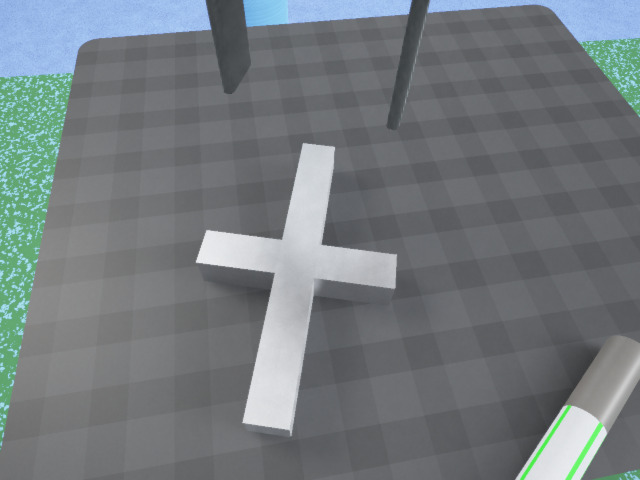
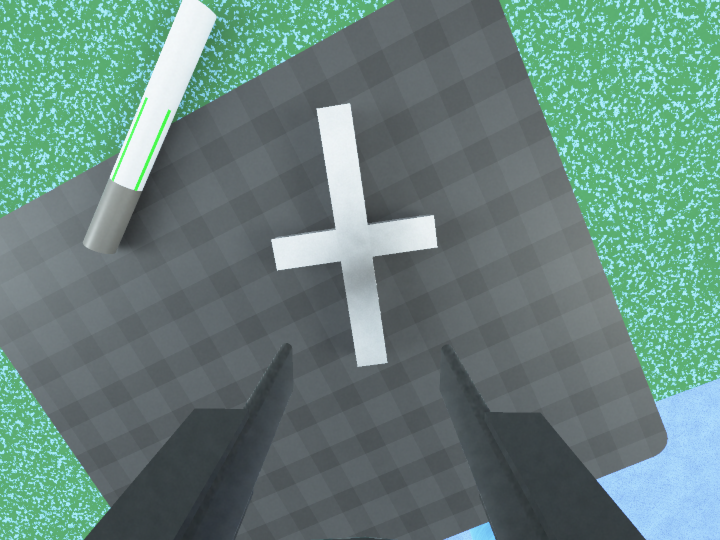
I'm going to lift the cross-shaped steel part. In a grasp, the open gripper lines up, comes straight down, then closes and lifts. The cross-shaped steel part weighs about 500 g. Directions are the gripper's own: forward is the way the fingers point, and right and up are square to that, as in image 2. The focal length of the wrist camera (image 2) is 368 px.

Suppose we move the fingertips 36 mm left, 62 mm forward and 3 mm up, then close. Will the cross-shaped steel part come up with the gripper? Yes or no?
No
